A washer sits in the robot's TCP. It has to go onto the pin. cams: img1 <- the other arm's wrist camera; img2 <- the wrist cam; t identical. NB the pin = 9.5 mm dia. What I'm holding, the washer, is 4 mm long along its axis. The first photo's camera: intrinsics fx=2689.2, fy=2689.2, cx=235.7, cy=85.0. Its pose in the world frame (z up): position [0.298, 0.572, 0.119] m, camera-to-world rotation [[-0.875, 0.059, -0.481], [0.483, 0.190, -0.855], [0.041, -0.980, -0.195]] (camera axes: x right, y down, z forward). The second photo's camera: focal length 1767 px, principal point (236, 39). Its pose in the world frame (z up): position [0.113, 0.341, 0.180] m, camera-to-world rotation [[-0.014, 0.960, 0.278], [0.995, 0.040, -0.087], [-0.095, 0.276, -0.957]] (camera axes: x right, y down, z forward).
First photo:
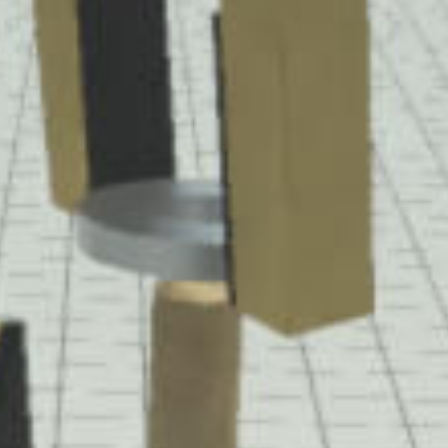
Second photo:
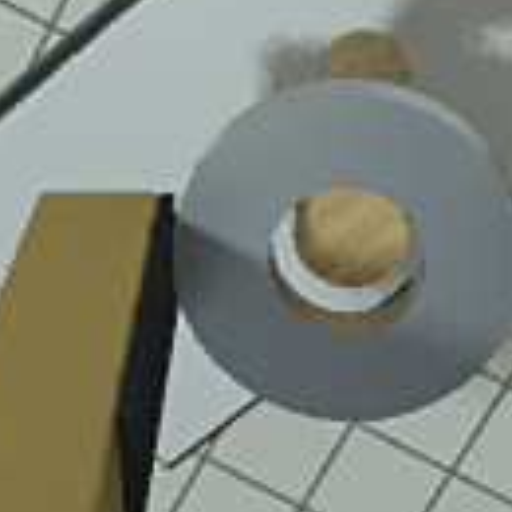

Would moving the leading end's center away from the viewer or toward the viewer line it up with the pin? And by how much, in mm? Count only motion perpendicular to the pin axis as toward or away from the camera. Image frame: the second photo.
away, 1.2 mm
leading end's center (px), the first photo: (209, 247)
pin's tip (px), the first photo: (198, 289)
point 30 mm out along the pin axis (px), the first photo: (209, 2)
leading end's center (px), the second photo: (348, 242)
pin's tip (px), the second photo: (349, 234)
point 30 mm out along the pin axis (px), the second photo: (334, 407)
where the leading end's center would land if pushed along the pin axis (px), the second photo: (350, 221)
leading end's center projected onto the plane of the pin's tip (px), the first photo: (208, 288)
